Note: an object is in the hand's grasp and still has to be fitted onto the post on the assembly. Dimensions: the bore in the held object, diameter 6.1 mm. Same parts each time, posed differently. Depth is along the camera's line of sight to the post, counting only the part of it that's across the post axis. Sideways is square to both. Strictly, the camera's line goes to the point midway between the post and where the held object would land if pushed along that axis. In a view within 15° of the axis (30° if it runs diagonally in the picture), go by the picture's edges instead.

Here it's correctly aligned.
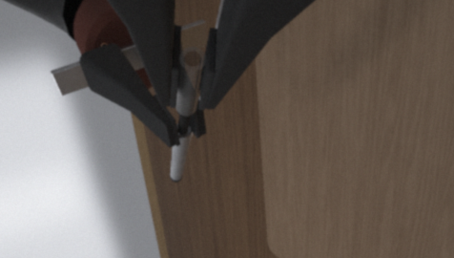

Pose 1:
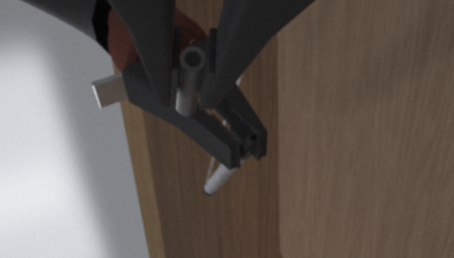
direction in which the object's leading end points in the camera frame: [-0.03, 0.18, 0.98]

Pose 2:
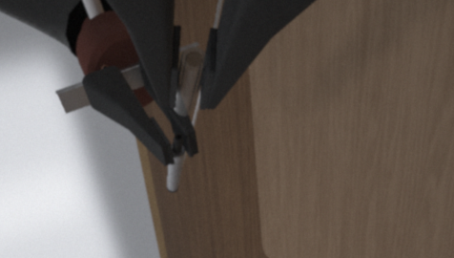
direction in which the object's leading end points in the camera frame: [-0.06, 0.18, 0.98]

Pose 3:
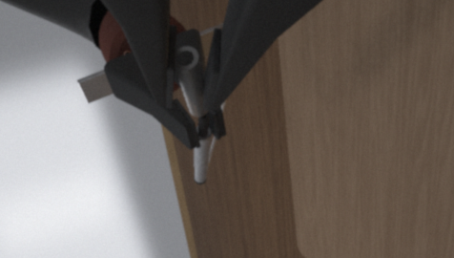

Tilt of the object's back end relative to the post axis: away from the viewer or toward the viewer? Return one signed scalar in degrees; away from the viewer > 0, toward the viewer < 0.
1
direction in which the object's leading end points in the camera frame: [0.19, 0.20, 0.96]

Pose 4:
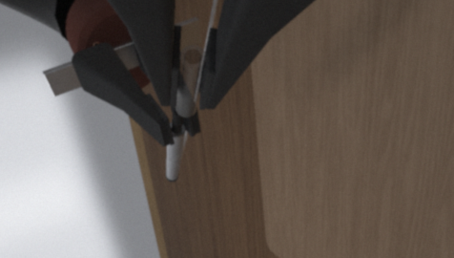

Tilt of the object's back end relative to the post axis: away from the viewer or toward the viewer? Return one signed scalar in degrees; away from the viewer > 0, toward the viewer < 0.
2
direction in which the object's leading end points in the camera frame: [-0.03, 0.22, 0.98]
